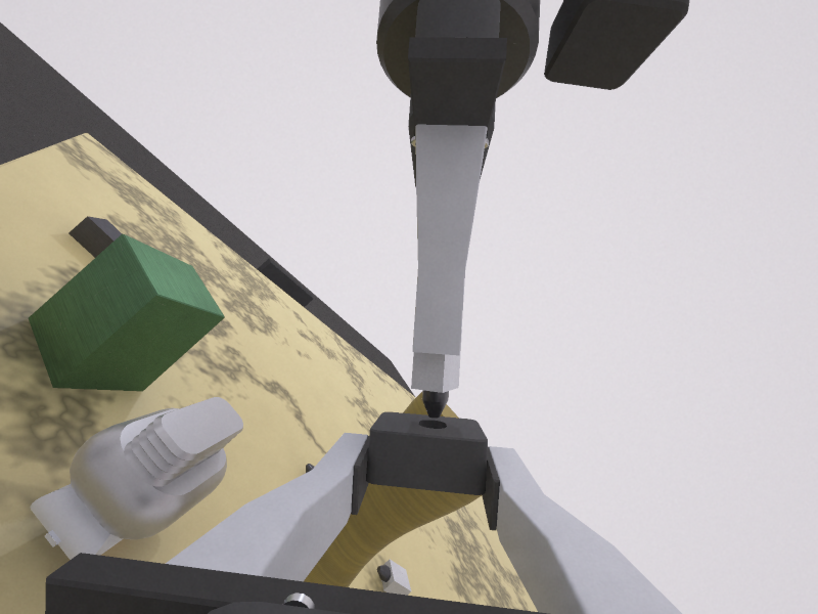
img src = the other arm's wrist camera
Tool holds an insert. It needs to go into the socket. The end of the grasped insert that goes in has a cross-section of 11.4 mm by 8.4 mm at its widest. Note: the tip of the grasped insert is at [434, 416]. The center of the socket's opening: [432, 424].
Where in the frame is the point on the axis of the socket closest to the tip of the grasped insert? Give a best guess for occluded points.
[433, 417]
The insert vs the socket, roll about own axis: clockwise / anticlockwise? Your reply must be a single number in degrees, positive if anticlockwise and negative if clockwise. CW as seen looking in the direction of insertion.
-20.6
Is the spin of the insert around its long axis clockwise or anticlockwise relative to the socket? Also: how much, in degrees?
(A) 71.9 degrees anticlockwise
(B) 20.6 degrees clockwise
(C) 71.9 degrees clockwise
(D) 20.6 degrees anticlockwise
B
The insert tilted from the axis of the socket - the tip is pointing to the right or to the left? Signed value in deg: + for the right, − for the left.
0.0
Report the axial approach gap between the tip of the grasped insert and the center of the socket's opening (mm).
2.2
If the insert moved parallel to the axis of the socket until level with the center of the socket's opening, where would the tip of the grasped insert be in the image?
[433, 423]
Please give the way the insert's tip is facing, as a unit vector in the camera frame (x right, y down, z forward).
[-0.07, 0.99, -0.09]
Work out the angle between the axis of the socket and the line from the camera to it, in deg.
77.4
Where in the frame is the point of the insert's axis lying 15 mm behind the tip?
[436, 374]
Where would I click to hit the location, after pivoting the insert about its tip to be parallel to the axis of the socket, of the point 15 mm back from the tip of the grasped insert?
[436, 374]
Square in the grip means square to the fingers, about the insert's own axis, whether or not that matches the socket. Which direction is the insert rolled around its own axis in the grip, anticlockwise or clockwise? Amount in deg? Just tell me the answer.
20.6 degrees clockwise
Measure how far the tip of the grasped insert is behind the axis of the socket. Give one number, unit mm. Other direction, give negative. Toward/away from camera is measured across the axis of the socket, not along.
1.6
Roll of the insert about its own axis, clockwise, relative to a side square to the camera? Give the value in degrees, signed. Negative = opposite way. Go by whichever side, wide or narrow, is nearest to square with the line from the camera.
19.8
